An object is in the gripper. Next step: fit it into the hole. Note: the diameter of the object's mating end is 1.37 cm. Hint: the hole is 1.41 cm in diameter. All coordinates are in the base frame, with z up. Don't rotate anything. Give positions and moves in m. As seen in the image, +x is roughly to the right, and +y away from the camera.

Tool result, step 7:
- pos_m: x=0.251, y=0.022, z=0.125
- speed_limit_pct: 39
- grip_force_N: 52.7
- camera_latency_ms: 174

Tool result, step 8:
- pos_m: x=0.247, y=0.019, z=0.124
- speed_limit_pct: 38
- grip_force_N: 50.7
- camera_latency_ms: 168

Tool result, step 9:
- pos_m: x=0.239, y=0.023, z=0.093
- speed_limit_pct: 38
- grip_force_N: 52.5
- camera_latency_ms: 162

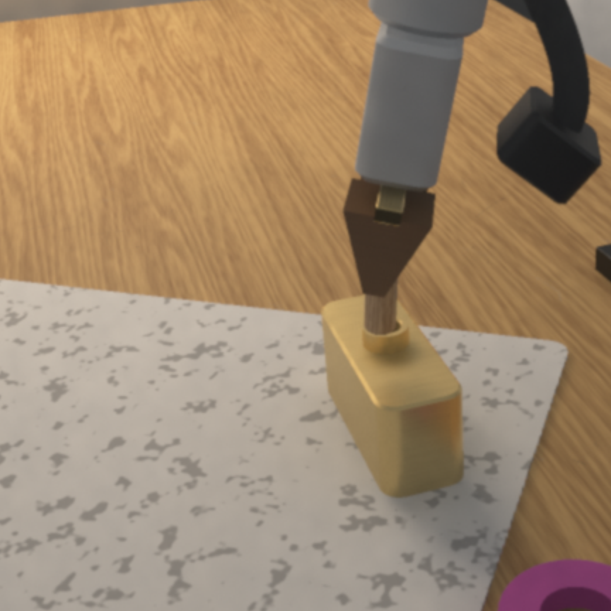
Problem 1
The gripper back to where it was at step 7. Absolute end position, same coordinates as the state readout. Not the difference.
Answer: x=0.251, y=0.022, z=0.125
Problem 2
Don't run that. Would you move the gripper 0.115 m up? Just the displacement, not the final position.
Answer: x=0.000, y=0.000, z=0.115
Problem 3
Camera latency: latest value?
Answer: 162 ms
